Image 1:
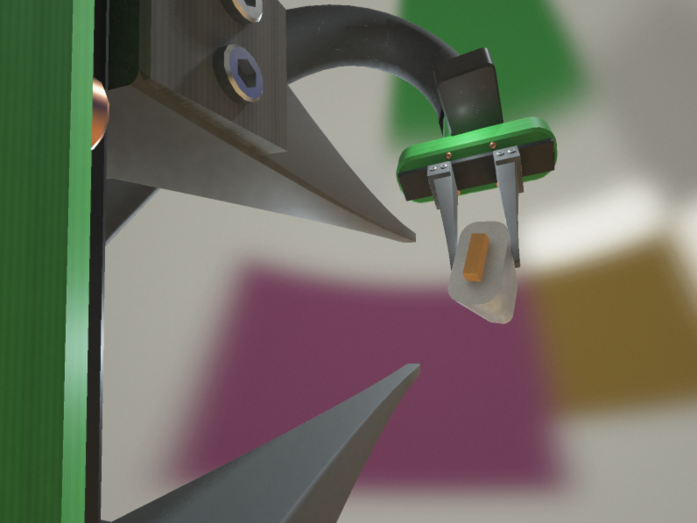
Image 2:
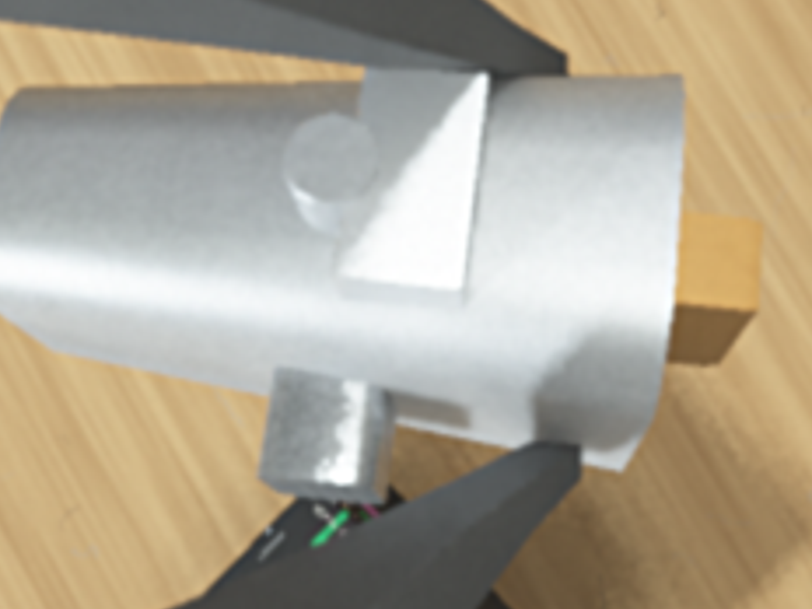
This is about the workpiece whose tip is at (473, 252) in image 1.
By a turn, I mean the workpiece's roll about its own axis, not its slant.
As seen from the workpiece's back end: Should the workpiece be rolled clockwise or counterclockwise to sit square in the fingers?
Clockwise
